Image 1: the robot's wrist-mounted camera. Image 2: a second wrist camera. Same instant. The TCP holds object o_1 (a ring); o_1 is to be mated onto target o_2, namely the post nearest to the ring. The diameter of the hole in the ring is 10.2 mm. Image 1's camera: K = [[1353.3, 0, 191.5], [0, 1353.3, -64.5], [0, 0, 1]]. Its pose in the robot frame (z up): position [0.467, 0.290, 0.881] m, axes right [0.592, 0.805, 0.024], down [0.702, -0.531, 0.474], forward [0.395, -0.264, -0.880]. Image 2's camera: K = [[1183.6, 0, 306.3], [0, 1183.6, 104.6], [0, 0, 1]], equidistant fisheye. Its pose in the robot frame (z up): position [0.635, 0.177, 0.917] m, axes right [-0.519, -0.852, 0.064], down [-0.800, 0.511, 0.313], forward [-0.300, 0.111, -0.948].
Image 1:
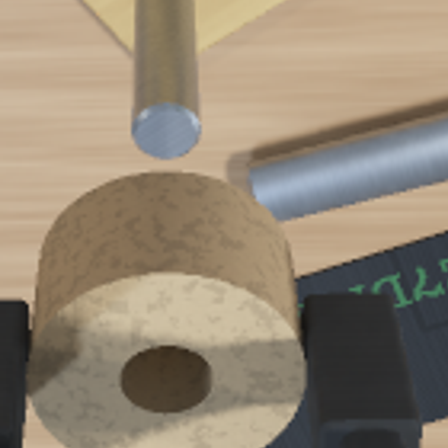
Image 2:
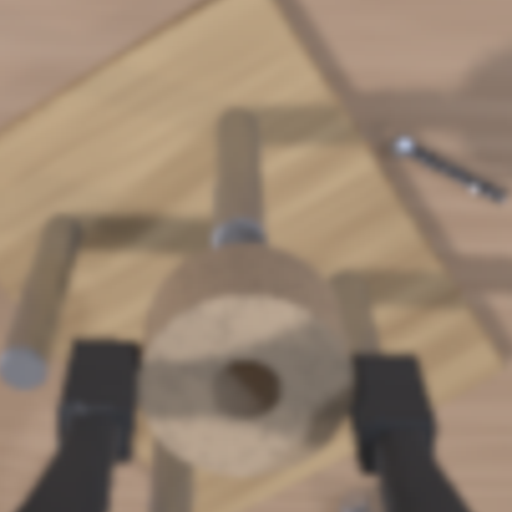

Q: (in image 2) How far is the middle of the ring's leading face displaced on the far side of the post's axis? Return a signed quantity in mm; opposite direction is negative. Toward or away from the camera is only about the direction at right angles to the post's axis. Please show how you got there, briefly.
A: Image 2: leading end at (244, 331), post at (240, 245)
Image 1: leading end at (165, 270), post at (166, 134)
Let g be the gap along the axis, d the offset away from image 2's camera, and s the offset to the right in image 2
s ≈ 0.2 mm
In image 2 it looks 13.3 mm out along the axis: 0.42 g + 0.91 d = 13.3
In image 1 it looks 16.2 mm out along the axis: 0.6 g - 0.8 d + 0.07 s = 16.2
Solving: g = 28.8 mm, d = 1.3 mm
So: 1.3
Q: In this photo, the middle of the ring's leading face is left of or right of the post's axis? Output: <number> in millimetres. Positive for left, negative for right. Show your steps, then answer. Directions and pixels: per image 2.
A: Leading end at (244, 331), post at (240, 245)
Gap along the axis ≈ 28.7 mm
Pushed straight on, it lands at (241, 251)
Its miss has a component of 1.0 px right
Scale that way ≈ 5.67 px/mm
Offset = 1.0 / 5.67 = 0.2 mm
So: -0.2
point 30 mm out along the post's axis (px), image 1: (168, 285)
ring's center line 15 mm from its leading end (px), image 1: (166, 364)
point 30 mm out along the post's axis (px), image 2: (242, 328)
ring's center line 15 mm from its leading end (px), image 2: (246, 381)
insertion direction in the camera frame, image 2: [-0.06, -0.31, 0.95]
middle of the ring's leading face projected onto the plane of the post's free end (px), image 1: (164, 127)
